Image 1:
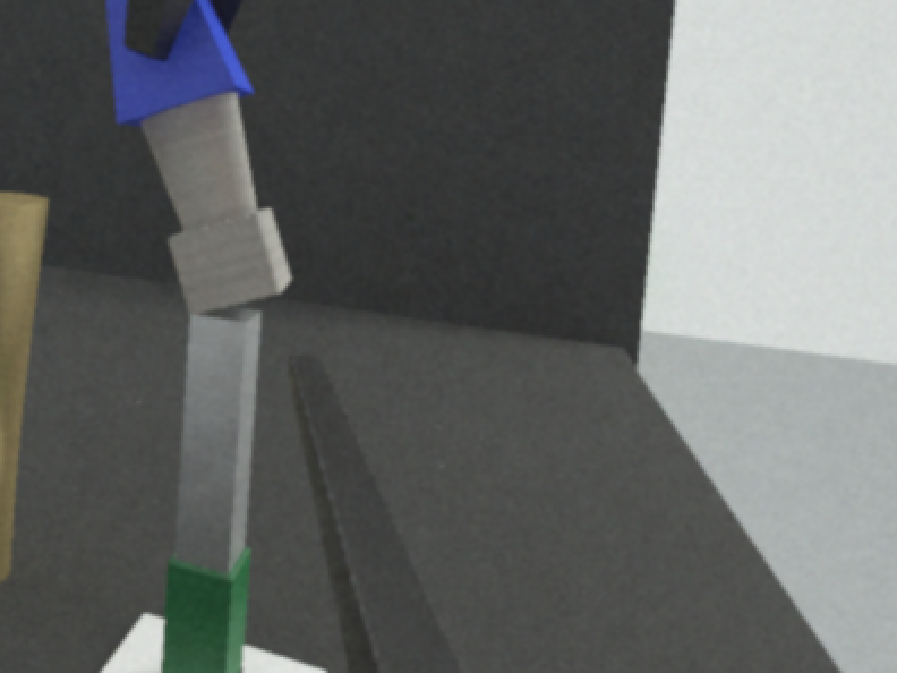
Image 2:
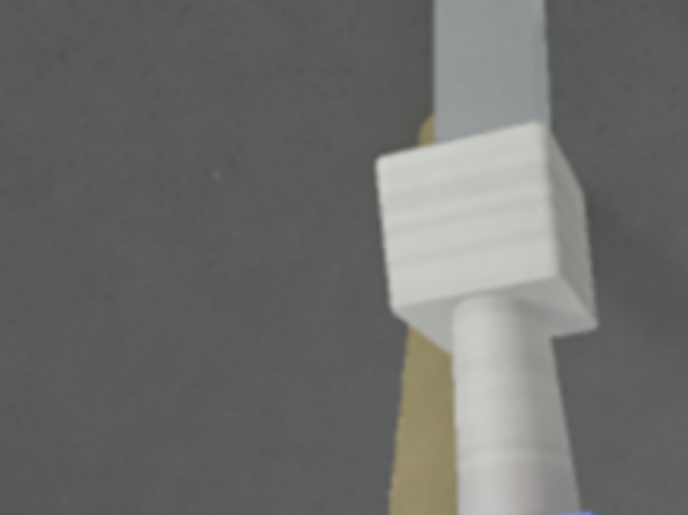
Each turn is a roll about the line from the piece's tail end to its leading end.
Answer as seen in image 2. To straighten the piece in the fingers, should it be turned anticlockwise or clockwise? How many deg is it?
12° clockwise

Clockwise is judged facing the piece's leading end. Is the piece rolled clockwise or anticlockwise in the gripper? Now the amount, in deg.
12° clockwise
